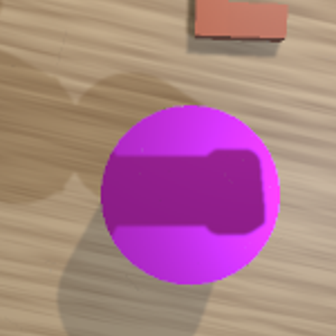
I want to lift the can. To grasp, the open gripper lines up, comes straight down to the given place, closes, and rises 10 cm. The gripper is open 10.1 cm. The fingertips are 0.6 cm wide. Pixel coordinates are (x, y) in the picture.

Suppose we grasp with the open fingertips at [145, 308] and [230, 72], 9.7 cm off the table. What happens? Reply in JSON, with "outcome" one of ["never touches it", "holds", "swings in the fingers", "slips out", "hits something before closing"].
{"outcome": "holds"}
